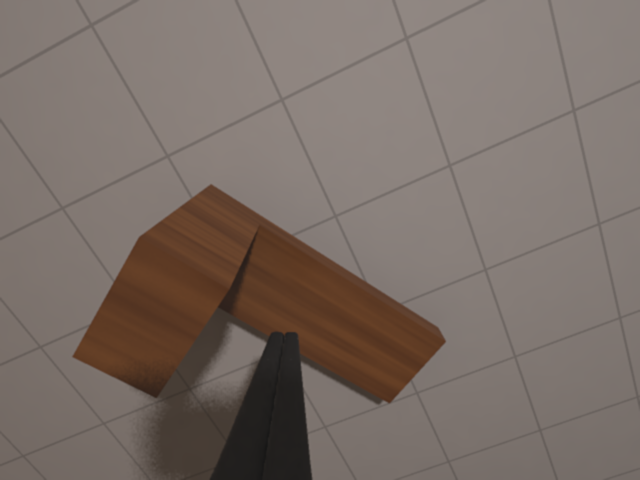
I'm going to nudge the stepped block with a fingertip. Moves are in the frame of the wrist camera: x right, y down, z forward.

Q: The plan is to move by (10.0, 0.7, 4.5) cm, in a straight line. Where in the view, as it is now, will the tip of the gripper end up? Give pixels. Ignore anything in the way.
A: (496, 336)

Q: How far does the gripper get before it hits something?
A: All the way

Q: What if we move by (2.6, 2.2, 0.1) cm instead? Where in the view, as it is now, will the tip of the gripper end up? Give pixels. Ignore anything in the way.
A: (354, 408)

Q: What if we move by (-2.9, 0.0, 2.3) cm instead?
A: (222, 333)
